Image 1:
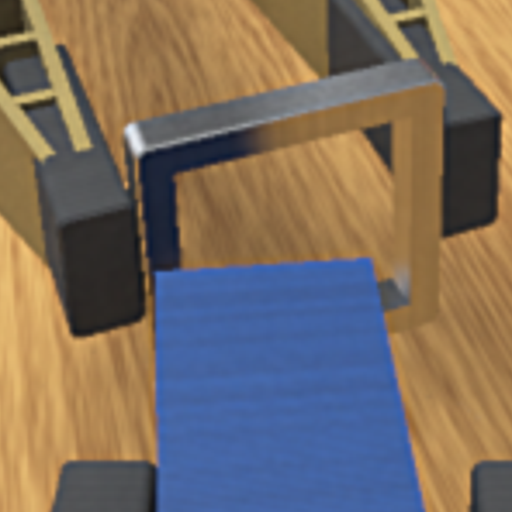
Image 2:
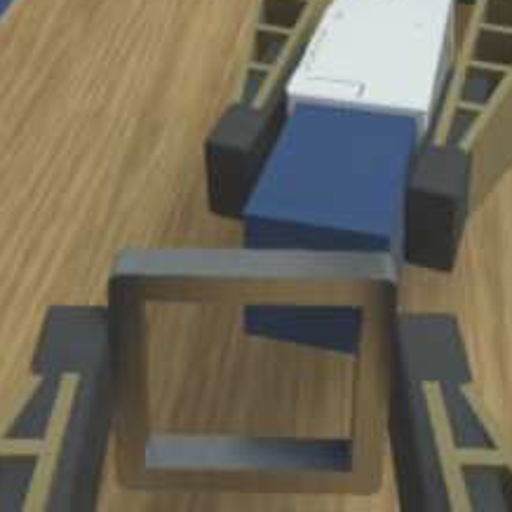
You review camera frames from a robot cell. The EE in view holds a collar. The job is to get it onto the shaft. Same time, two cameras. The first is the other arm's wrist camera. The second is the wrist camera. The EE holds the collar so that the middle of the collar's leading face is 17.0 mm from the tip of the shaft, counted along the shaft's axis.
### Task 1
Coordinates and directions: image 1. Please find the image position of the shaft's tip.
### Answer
(264, 344)
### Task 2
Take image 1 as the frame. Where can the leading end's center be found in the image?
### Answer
(300, 244)
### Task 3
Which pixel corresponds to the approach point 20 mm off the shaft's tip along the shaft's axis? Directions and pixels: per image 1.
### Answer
(251, 226)
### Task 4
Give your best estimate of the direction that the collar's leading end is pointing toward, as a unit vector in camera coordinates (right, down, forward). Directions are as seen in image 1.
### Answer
[0.36, 0.40, -0.84]
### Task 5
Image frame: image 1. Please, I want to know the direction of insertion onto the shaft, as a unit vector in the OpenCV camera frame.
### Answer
[0.11, 0.46, -0.88]
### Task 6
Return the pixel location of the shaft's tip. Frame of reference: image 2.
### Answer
(313, 287)
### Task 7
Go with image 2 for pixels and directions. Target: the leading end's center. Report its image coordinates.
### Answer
(251, 358)
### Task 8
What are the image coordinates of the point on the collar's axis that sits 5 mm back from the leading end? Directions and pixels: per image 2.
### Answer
(250, 385)
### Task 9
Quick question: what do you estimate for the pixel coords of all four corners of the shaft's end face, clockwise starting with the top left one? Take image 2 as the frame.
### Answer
(242, 213), (389, 236), (384, 360), (244, 333)
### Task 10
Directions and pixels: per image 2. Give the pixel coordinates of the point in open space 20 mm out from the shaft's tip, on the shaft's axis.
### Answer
(284, 377)
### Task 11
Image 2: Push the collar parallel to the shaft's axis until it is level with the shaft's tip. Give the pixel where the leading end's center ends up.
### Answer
(278, 284)
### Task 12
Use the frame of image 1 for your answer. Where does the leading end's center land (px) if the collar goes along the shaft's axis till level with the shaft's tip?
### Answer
(315, 344)
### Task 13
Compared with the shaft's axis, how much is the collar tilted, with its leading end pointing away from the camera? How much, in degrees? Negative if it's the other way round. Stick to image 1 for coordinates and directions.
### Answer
-0.8
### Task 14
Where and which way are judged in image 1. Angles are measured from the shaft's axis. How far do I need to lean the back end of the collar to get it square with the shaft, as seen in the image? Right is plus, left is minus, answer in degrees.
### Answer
14.8°
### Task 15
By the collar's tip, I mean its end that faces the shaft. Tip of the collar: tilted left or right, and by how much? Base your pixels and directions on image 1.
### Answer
Right by 14.8°
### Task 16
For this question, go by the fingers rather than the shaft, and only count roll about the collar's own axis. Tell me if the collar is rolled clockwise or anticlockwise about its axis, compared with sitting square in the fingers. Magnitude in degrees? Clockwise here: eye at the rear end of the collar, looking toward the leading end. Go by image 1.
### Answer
0.0 deg
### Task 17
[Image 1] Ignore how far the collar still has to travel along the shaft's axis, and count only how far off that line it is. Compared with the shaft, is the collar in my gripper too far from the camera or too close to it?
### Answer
It's too far from the camera.
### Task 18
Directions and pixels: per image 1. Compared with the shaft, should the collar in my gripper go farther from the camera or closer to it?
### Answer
It should go closer to the camera.
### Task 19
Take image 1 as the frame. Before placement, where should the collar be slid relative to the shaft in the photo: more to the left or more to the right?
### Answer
It should be slid more to the left.
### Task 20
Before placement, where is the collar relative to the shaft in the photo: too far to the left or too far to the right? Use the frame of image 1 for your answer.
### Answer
It's too far to the right.
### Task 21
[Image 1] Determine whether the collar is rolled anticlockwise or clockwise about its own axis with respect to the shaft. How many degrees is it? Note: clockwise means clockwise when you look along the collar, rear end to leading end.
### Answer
clockwise, 1.6 deg
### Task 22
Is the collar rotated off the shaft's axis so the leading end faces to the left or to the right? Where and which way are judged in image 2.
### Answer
left
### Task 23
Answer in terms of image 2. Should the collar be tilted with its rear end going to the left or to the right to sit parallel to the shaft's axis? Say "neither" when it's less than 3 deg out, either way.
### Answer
left
